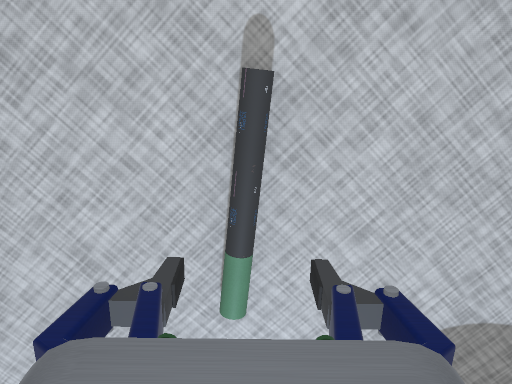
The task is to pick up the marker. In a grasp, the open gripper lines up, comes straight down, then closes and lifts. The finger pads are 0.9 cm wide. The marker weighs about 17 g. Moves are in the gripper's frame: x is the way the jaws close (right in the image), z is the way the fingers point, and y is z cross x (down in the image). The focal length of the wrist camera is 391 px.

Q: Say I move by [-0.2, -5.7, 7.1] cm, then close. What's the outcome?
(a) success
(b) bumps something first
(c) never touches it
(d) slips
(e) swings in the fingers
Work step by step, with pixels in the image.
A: Open fingertips: [200, 100] and [294, 102]
Their height above the table: 0.6 cm
Way in: clear.
The fingers overlap it by 1.0 cm from their tips.
Width at the pads: 1.6 cm
Once gripped, the pads press on it head-on.
Weight: about 17 g
Center of mass: [244, 202], 5.4 cm horizontally from the middle of where it's gripped
The pads can hold that.
Answer: a

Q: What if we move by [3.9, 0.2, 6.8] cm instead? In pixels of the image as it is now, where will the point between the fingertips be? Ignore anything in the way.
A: [319, 213]

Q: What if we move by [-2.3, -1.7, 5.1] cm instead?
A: [202, 187]

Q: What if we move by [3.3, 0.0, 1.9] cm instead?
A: [325, 247]

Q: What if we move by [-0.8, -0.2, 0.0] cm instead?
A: [227, 265]
